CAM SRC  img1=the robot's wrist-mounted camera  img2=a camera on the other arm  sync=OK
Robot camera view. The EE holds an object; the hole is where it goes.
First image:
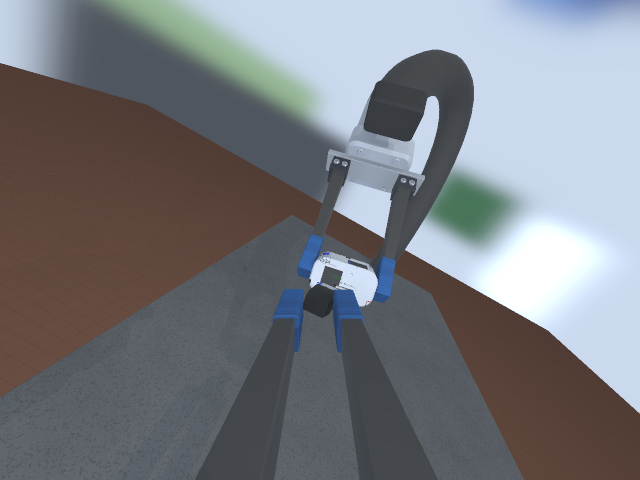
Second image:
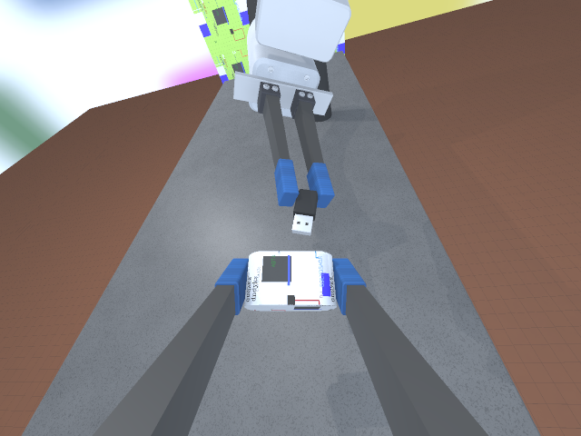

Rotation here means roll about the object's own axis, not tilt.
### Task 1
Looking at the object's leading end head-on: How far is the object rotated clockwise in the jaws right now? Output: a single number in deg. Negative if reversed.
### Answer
-18
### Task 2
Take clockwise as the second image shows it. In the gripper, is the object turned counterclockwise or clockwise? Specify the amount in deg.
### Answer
counterclockwise, 18°
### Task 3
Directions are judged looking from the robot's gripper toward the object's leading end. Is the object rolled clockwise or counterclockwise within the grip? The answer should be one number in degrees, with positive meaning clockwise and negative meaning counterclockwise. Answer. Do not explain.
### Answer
18
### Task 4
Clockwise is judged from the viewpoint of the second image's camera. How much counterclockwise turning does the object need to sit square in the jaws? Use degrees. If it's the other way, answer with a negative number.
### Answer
-18
